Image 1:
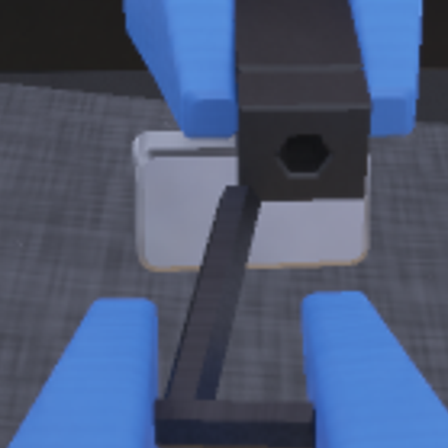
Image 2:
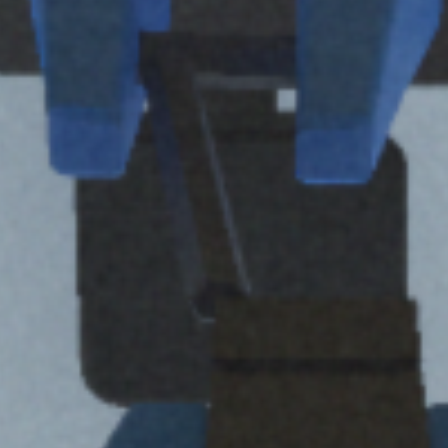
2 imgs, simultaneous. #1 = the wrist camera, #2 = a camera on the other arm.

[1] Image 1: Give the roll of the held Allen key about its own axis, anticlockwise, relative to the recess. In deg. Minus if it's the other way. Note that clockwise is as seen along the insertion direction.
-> 9
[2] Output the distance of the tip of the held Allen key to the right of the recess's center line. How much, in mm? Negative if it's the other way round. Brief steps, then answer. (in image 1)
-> Tip at [240, 198], recess at [304, 156]
Gap along the axis ≈ 0.5 mm
Pushed straight in, it lands at [240, 195]
Its miss has a component of 66.7 px to the left
Scale that way ≈ 9.79 px/mm
Offset = 66.7 / 9.79 = 6.8 mm
So: -6.8
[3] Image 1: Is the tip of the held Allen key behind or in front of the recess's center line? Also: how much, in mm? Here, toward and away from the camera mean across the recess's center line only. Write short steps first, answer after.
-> Tip at [240, 198], recess at [304, 156]
Gap along the axis ≈ 0.5 mm
Pushed straight in, it lands at [240, 195]
Its miss has a component of 33.8 px away from the viewer
Scale that way ≈ 7.6 px/mm
Offset = 33.8 / 7.6 = 4.4 mm
So: 4.4 mm behind
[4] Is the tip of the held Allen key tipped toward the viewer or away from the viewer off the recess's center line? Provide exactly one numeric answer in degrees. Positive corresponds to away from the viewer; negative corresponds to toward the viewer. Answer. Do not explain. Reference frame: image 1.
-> 2
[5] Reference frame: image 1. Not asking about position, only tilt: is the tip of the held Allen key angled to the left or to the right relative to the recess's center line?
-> Right
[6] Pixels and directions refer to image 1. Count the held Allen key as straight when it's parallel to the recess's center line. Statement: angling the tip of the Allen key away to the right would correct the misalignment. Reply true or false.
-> false
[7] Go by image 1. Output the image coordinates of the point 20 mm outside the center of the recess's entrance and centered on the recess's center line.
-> [321, 290]
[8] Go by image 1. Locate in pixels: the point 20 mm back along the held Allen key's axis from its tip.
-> [206, 331]
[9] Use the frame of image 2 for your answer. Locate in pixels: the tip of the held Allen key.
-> [220, 302]
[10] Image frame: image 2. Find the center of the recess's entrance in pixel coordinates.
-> [317, 362]
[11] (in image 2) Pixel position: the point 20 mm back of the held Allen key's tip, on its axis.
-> [182, 136]
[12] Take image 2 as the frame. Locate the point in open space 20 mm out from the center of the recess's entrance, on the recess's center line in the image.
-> [315, 188]
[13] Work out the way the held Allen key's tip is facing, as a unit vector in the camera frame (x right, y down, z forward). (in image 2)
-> [0.26, 0.41, -0.87]
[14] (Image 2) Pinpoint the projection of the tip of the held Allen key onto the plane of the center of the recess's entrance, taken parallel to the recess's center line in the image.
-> [219, 306]
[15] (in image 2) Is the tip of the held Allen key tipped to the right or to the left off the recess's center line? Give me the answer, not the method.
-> Right
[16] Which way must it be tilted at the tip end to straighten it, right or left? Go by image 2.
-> left
